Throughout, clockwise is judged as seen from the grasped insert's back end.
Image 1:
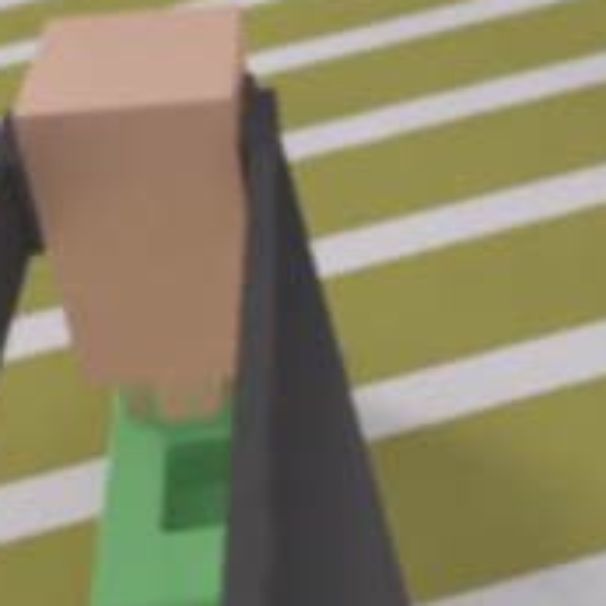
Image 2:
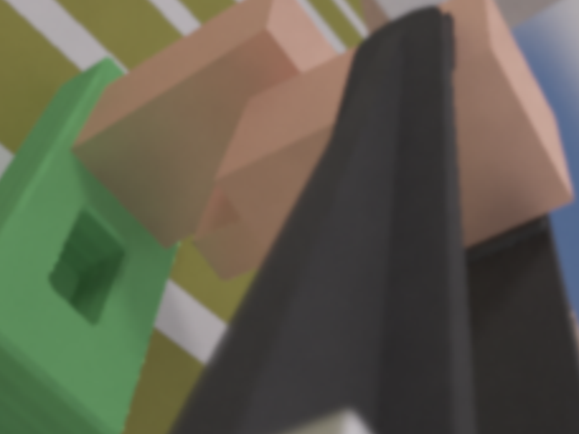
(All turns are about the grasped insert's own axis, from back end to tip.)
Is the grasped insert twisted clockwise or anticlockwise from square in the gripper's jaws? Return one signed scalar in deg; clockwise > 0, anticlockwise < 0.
0.0
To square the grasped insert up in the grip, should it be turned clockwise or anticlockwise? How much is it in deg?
0.0 degrees
